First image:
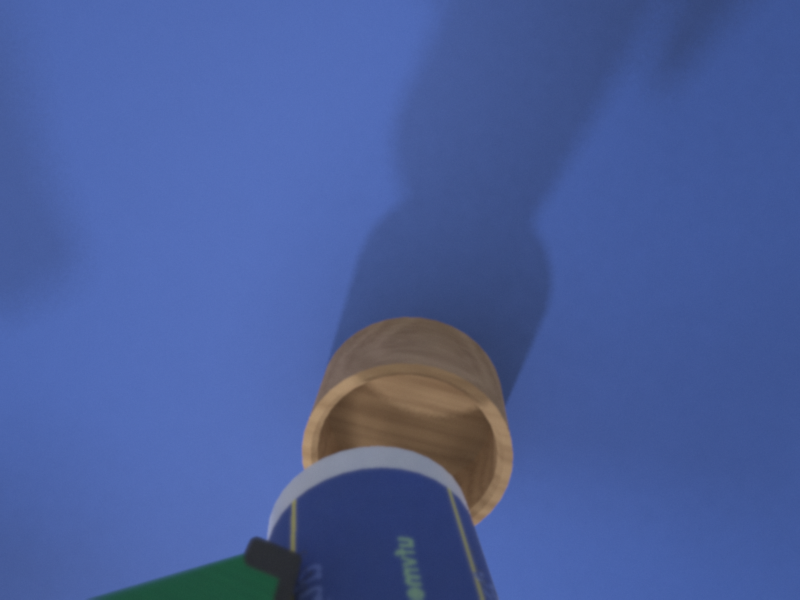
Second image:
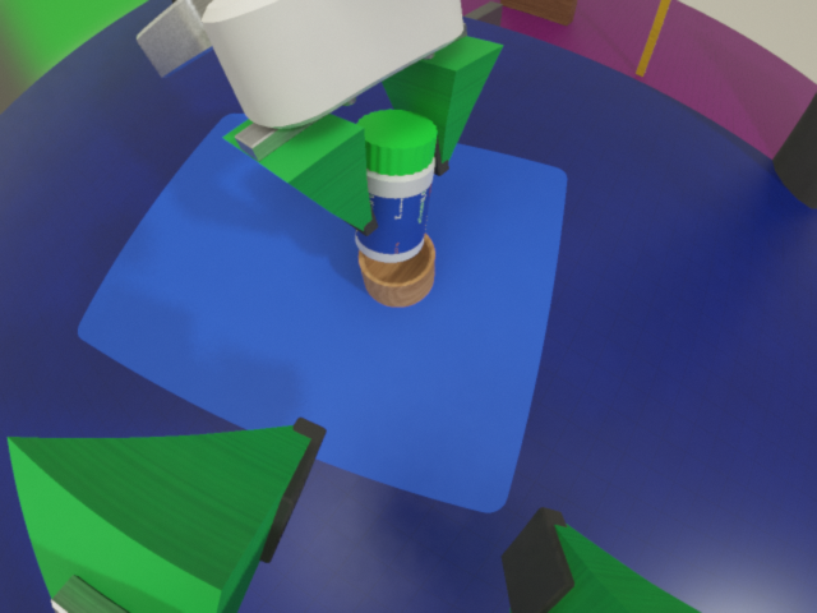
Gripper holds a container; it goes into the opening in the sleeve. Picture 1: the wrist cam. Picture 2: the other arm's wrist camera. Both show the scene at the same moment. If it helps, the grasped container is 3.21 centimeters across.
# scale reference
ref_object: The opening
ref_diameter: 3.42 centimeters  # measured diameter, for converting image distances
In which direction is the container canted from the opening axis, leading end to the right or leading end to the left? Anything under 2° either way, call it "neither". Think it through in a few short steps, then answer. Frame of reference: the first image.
Leading end at (368, 521)
10 mm back along its center line: (374, 568)
If it were straight, that would be at (362, 565)
The difference has a component of 12.3 px to the right
At about 6.72 px/mm, that's 12.3 / 6.72 = 1.8 mm
Its rear end leans asin(1.8 / 10) = 10° that way, so its leading end points to the left
Answer: left
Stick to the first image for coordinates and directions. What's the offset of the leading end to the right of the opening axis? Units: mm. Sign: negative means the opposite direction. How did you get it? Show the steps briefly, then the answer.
Leading end at (368, 521), opening at (406, 459)
Gap along the axis ≈ 18.8 mm
Pushed straight in, it lands at (378, 457)
Its miss has a component of 28.6 px to the left
Scale that way ≈ 5.3 px/mm
Offset = 28.6 / 5.3 = 5.4 mm
Answer: -5.4
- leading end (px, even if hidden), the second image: (389, 239)
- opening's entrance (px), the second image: (396, 253)
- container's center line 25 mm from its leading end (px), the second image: (391, 199)
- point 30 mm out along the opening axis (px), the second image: (392, 216)
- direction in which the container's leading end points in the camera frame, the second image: [-0.09, 0.59, 0.80]
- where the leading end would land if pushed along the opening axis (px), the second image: (392, 261)
